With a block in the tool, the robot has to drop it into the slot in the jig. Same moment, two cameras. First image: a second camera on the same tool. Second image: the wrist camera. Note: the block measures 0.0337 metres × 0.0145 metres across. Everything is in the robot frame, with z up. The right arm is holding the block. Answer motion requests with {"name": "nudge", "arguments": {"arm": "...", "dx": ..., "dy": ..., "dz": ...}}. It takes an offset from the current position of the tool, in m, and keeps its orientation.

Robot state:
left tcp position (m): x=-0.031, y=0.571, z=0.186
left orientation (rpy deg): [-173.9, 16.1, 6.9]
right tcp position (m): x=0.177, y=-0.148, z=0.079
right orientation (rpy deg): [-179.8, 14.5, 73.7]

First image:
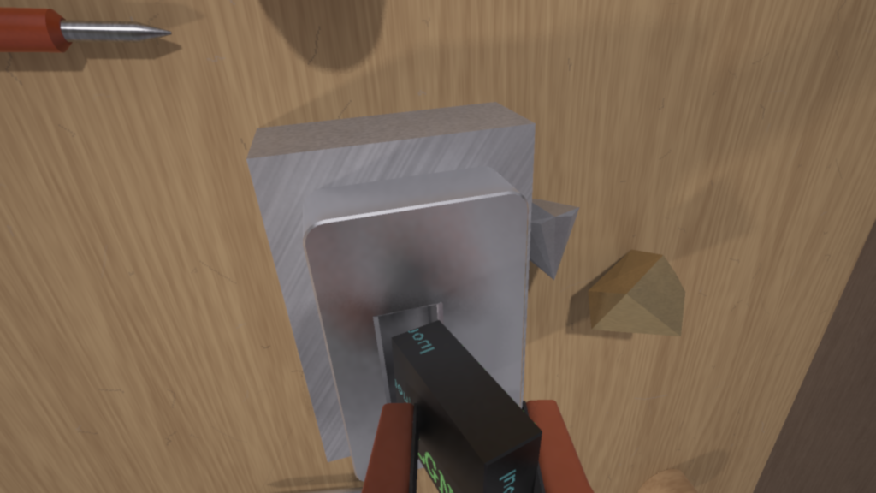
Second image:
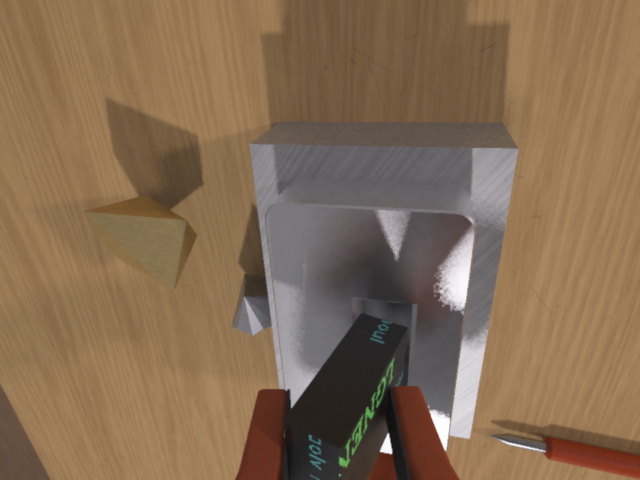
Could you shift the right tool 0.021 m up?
{"name": "nudge", "arguments": {"arm": "right", "dx": 0.000, "dy": 0.000, "dz": 0.021}}
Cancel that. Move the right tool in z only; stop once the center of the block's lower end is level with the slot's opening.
{"name": "nudge", "arguments": {"arm": "right", "dx": 0.000, "dy": 0.000, "dz": -0.005}}
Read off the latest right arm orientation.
[-179.8, 14.5, 73.7]
